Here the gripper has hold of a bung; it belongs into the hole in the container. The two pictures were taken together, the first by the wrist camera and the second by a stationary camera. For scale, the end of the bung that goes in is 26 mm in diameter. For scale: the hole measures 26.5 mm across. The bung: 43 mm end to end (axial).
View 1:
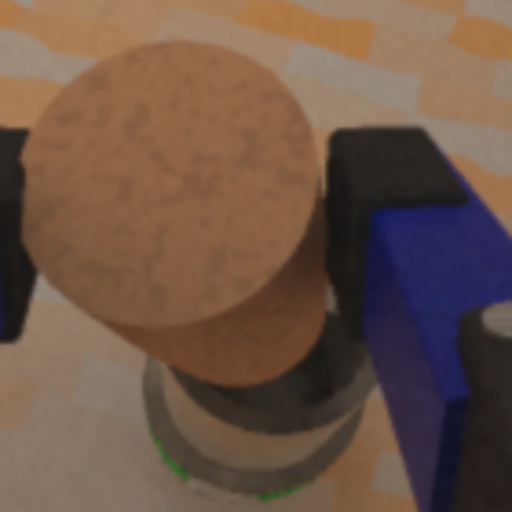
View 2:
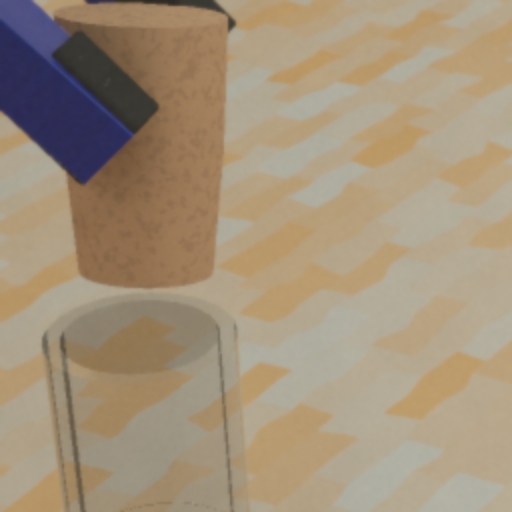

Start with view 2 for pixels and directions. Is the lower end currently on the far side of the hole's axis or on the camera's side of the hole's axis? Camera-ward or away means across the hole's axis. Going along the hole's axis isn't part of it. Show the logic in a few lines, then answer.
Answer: View 2: lower end at (146, 271), hole at (140, 336)
View 1: lower end at (239, 300), hole at (278, 317)
Let g be the gap along the axis, d the offset away from view 2's camera, and s the offset to the right in view 2
s ≈ 2.1 mm
In view 2 it looks 10.9 mm out along the axis: 0.88 g + 0.47 d = 10.9
In view 1 it looks 0.5 mm out along the axis: 0.27 g - 0.65 d + 0.72 s = 0.5
Solving: g = 9.5 mm, d = 5.5 mm
So: Far side
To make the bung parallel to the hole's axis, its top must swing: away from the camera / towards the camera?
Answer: Towards
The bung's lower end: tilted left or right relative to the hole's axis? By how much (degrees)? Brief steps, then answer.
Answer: Lower end at (146, 271)
30 mm back along its center line: (143, 93)
If it were straight, that would be at (130, 104)
The difference has a component of 13.9 px right
At about 6.3 px/mm, that's 13.9 / 6.3 = 2.2 mm
Its top leans asin(2.2 / 30) = 4° that way, so its lower end points left
So: Left, 4°
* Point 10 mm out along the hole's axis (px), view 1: (285, 297)
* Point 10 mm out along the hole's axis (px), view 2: (135, 283)
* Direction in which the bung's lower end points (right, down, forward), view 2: [-0.06, 0.94, 0.34]
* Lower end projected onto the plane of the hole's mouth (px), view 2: (151, 320)
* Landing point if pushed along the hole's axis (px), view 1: (235, 319)
